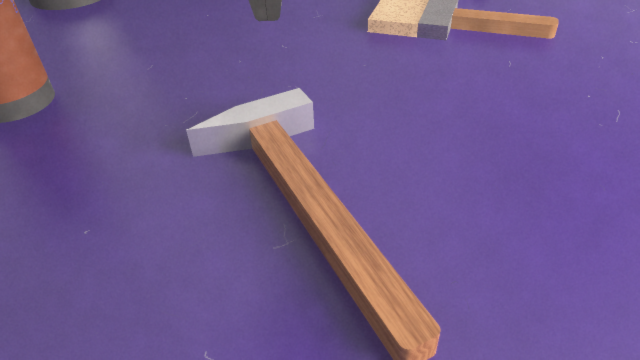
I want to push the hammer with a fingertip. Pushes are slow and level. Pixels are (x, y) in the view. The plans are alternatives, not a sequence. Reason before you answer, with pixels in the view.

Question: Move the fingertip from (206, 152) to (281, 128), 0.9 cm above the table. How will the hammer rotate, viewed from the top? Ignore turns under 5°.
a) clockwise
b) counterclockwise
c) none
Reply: Center of mass: (268, 131)
The line of the push goes through the center of mass.
That leaves almost no lever to turn it.
Answer: c

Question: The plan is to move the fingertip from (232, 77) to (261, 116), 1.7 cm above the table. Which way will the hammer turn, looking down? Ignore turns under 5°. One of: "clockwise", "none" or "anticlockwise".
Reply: Center of mass: (268, 131)
Looking along the push, its line passes 0.1 cm right of the center of mass.
That leaves almost no lever to turn it.
Answer: none

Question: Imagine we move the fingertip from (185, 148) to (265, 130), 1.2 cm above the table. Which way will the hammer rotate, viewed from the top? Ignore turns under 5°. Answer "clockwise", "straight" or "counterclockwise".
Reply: Center of mass: (268, 131)
Looking along the push, its line passes 0.1 cm right of the center of mass.
That leaves almost no lever to turn it.
Answer: straight
